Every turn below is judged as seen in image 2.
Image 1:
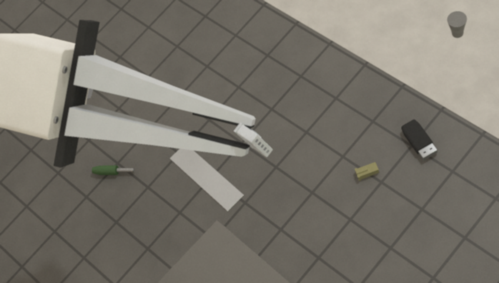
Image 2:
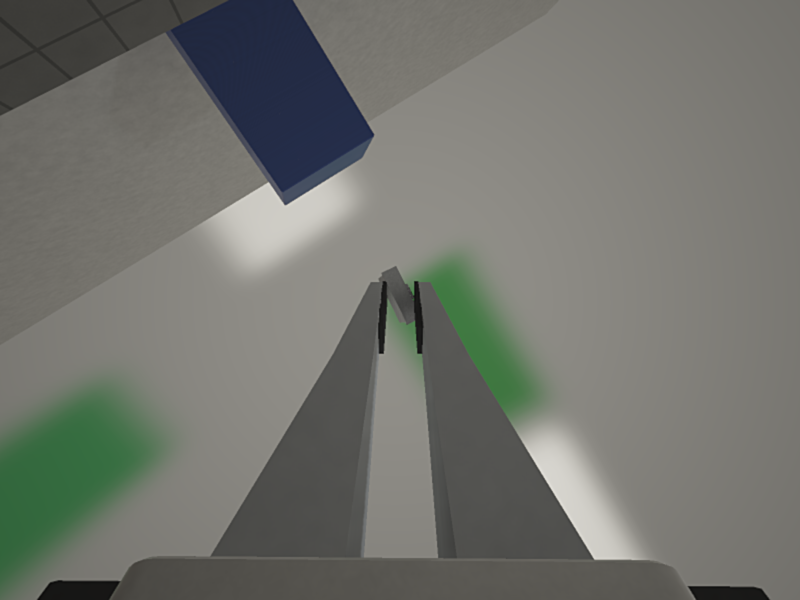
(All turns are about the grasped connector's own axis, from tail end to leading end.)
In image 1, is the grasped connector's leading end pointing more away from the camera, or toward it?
toward
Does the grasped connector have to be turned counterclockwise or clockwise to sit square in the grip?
clockwise
